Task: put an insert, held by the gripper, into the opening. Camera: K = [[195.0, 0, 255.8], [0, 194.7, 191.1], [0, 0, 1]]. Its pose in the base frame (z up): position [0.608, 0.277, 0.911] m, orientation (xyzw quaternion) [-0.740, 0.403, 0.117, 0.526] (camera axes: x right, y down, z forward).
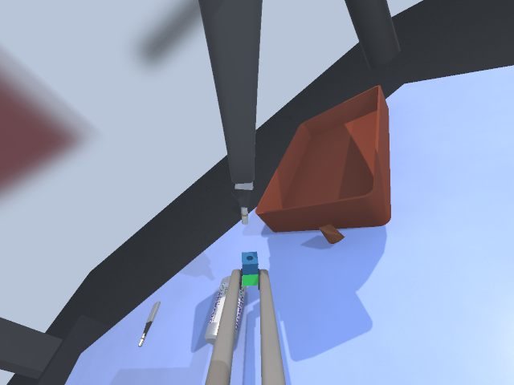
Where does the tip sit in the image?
(245, 223)

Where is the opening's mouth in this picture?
(249, 257)

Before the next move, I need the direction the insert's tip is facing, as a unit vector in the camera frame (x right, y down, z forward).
[0.00, 0.91, 0.41]

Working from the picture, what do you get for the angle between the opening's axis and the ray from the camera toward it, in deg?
44 degrees

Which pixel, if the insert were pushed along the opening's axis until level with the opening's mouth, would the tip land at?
(245, 252)

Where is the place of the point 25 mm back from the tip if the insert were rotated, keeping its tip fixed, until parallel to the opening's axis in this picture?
(244, 192)

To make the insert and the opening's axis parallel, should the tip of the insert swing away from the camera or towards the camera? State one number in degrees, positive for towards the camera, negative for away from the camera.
-4

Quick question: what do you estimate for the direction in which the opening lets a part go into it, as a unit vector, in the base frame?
[-0.53, 0.30, -0.79]

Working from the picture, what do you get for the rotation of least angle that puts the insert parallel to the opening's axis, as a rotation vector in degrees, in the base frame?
[3, -1, -2]

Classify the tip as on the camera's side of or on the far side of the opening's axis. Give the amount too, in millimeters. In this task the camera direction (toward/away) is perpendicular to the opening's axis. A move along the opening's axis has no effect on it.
far side, 6 mm

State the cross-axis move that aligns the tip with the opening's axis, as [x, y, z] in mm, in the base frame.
[-1.1, -6.5, -1.8]
